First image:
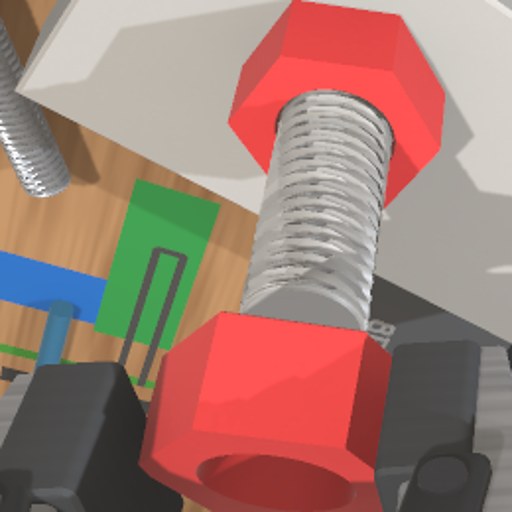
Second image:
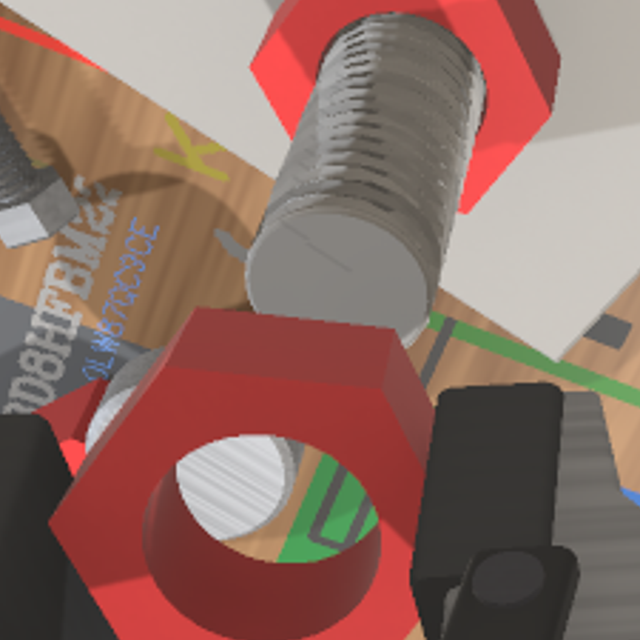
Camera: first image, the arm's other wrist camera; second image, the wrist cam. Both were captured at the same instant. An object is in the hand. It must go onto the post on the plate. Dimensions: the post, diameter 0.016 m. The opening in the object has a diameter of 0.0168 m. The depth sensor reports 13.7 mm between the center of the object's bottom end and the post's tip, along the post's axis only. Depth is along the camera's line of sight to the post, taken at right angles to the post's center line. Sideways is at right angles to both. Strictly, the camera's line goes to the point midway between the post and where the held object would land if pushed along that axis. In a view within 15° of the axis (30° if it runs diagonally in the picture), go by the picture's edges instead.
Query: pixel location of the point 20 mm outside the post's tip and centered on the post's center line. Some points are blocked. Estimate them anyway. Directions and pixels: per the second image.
(293, 432)
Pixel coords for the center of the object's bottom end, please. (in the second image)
(286, 468)
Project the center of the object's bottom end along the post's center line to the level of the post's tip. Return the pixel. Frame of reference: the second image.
(316, 370)
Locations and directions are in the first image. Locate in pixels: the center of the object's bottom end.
(299, 372)
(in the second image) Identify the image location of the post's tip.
(339, 290)
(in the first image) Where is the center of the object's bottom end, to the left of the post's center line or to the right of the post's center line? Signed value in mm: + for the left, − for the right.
-0.6
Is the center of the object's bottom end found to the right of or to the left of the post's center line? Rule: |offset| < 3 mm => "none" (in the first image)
none
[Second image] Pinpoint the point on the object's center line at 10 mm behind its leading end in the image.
(269, 521)
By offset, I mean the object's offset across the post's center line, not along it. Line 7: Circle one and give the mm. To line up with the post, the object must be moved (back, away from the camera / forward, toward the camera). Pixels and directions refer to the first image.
Back, away from the camera, 8.5 mm
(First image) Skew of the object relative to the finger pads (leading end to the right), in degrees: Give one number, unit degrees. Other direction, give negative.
6
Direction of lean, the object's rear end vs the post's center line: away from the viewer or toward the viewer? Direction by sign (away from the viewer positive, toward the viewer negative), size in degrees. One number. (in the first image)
15
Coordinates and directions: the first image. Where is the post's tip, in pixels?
(302, 330)
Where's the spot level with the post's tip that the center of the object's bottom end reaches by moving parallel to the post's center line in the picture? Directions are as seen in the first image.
(314, 284)
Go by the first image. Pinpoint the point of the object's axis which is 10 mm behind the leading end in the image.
(283, 453)
